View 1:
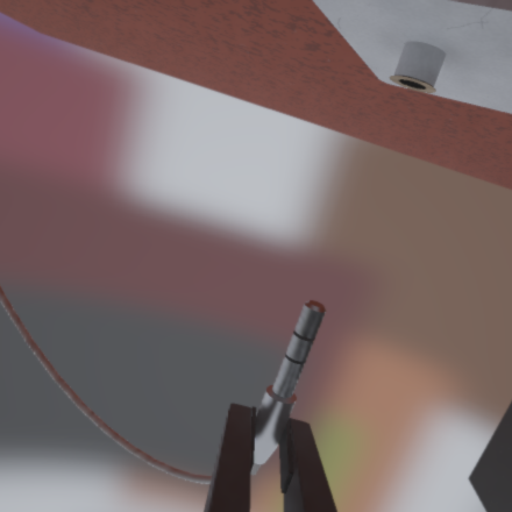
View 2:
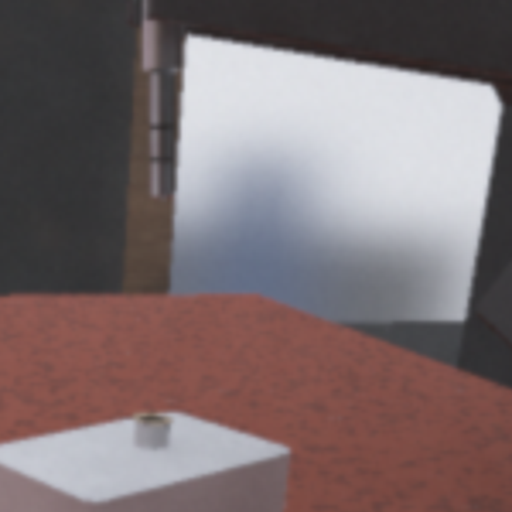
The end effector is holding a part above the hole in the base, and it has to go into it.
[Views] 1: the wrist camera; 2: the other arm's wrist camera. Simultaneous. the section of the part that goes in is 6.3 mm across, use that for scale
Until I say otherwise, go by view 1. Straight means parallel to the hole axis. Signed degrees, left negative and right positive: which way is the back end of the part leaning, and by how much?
-2°
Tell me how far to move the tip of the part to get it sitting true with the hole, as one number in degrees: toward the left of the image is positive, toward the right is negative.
2°
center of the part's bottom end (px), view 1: (316, 303)
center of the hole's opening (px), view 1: (412, 84)
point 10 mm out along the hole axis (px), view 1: (395, 130)
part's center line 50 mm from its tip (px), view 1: (261, 445)
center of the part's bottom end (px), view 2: (162, 198)
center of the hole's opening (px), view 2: (152, 418)
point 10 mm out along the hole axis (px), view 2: (155, 382)
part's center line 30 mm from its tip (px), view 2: (163, 69)
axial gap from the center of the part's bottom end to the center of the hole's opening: 56 mm
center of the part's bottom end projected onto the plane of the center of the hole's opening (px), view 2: (148, 414)
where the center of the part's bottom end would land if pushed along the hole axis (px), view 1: (396, 78)
